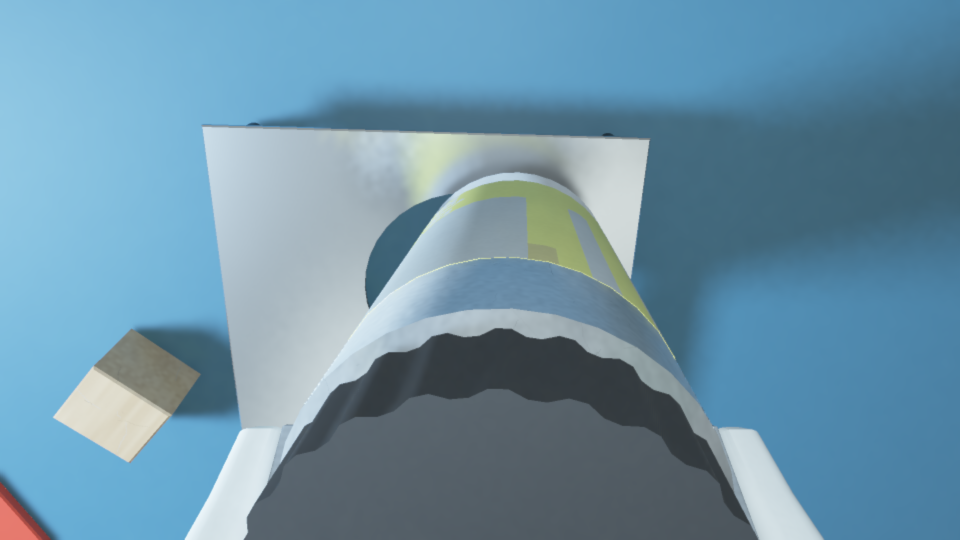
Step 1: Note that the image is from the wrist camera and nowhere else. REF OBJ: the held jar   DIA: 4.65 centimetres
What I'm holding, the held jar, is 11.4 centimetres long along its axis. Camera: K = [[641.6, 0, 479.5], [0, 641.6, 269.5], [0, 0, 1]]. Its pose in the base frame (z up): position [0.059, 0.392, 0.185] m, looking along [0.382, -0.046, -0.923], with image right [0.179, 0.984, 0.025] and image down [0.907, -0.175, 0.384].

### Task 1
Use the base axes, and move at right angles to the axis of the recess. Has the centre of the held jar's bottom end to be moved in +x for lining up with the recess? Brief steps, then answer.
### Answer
Move right ≈ -13.2 mm, along [0.09, 1.00, 0.00]
Move away from the camera ≈ 8.5 mm, along [1.00, -0.09, 0.00]
x: -13.2 × 0.09 + 8.5 × 1.0 = 7.3 mm
Final answer: yes
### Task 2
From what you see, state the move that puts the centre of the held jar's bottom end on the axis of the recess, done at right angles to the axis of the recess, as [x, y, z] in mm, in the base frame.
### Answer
[7.3, -13.9, 0.0]
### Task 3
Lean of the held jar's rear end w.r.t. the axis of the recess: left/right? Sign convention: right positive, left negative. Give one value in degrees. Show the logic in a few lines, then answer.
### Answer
Leading end at (513, 264)
50 mm back along its center line: (509, 339)
If it were straight, that would be at (534, 369)
The difference has a component of 21.8 px left
At about 5.63 px/mm, that's 21.8 / 5.63 = 3.9 mm
Its rear end leans asin(3.9 / 50) = 4° that way, so its leading end points right
Final answer: -4
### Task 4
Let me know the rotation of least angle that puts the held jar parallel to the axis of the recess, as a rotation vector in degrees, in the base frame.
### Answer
[-4, 8, 0]
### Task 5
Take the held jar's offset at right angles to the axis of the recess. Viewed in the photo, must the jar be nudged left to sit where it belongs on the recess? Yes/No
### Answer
Yes
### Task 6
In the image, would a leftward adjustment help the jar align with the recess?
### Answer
Yes
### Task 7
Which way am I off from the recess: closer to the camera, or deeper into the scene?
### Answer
Closer to the camera.
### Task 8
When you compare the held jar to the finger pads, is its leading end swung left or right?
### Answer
right
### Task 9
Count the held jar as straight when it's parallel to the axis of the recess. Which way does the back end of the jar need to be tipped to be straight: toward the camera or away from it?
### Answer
The back end needs to be tipped away from the camera.
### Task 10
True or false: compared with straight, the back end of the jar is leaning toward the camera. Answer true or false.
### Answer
true
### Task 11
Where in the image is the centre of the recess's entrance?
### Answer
(464, 289)
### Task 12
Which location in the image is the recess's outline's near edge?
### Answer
(453, 193)
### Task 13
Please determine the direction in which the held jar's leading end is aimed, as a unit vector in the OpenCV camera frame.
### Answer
[0.06, -0.27, 0.96]
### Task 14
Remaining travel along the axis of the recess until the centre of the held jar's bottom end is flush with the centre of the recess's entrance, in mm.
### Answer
6.6 mm
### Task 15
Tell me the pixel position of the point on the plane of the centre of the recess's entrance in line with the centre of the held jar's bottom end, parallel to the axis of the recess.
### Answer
(511, 254)
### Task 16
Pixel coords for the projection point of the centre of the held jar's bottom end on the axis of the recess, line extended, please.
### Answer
(464, 299)
